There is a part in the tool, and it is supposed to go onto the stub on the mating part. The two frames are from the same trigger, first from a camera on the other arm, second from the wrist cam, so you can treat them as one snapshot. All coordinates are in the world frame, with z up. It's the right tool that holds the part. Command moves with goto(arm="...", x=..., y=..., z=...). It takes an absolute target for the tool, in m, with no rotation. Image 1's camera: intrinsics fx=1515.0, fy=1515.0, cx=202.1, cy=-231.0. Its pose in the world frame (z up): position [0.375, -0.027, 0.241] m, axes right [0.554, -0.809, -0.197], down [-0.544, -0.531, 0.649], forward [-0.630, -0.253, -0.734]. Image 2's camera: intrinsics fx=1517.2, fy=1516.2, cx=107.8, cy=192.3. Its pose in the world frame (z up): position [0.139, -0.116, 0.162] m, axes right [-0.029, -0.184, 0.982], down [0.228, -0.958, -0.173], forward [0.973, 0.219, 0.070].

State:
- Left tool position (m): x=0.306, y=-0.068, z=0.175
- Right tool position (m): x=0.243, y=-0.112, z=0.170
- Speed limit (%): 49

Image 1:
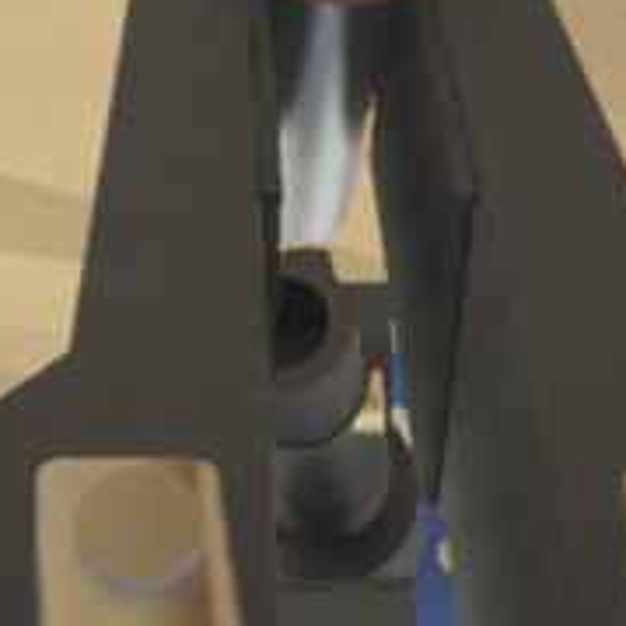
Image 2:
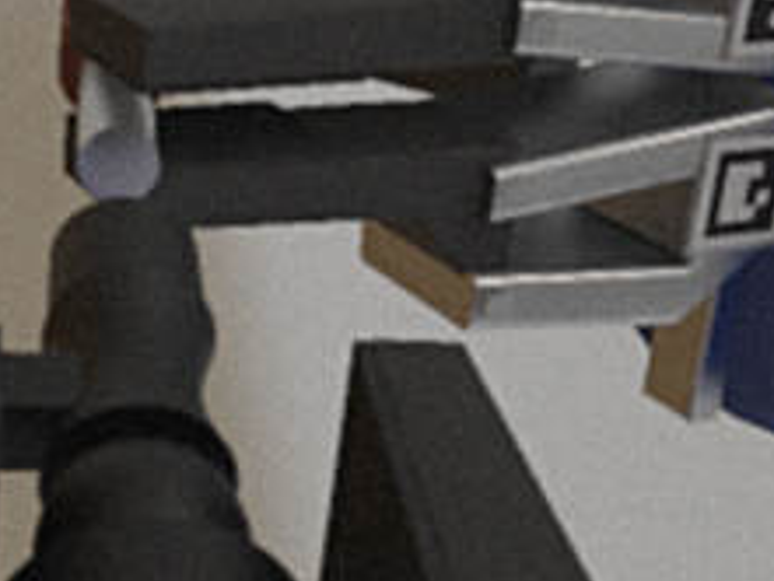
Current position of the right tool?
x=0.243, y=-0.112, z=0.170
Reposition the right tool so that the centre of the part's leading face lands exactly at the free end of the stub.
goto(arm="right", x=0.264, y=-0.099, z=0.173)
